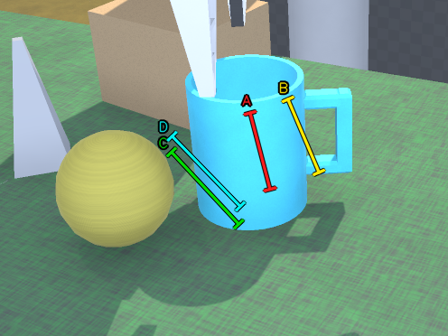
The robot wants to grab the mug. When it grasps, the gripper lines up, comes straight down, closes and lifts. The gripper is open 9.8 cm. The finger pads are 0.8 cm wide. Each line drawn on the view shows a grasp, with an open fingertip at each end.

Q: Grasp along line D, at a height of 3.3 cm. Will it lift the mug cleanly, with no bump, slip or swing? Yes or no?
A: No
